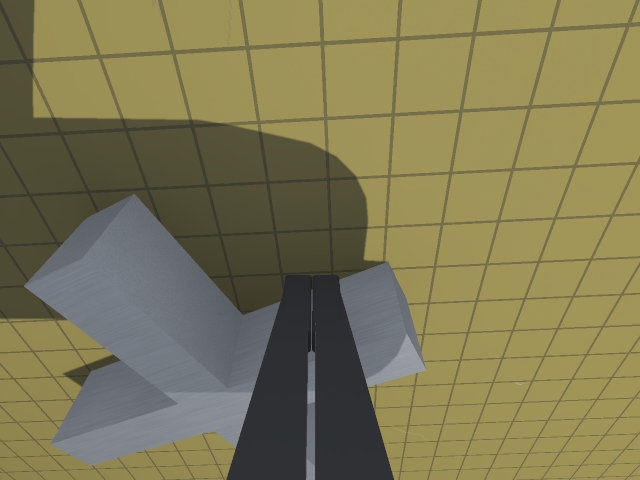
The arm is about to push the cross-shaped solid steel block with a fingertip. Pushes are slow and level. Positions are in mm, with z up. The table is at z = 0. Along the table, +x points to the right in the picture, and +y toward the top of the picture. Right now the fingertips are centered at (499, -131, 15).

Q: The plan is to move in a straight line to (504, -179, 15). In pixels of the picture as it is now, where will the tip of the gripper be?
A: (327, 377)

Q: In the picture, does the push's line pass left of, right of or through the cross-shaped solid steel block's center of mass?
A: Right of it

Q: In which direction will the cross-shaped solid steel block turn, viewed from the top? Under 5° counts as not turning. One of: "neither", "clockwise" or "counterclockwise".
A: clockwise

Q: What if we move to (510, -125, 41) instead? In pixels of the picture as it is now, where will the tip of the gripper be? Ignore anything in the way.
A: (360, 338)

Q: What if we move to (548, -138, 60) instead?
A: (540, 447)
